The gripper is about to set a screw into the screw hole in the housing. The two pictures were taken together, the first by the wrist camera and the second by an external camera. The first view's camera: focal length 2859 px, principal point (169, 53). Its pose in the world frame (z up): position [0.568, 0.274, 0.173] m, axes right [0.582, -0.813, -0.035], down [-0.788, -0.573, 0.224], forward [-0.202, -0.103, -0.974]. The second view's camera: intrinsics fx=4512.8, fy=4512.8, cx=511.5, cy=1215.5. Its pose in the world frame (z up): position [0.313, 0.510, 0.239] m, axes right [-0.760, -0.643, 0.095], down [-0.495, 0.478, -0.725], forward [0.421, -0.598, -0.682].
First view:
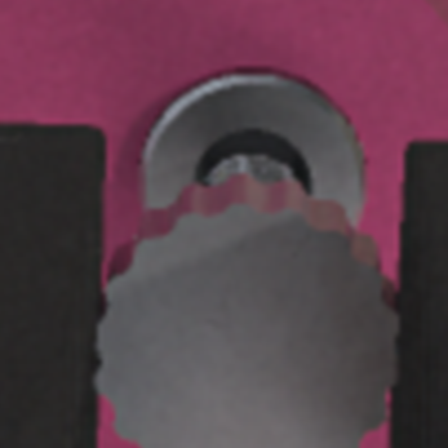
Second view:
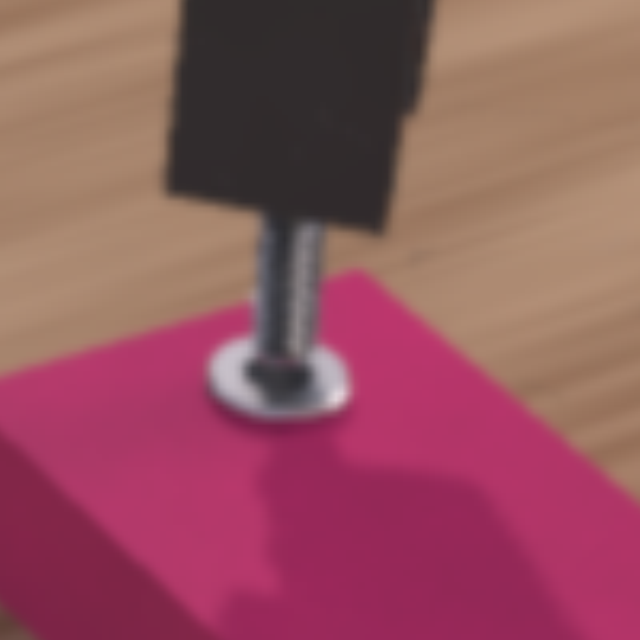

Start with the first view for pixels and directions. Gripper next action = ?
It's lined up and straight, so slide it straight in.
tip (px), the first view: (250, 204)
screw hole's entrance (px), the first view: (252, 186)
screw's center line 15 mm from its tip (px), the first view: (248, 288)
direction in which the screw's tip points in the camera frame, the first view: [0.03, -0.22, 0.97]
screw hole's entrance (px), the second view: (278, 372)
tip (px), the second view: (283, 348)
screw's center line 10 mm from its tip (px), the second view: (290, 248)
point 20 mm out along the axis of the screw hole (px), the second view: (293, 171)
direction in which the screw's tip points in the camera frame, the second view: [-0.10, 0.73, 0.68]
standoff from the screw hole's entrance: 3 mm
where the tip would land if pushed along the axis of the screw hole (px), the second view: (282, 373)
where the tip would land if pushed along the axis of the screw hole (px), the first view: (251, 191)
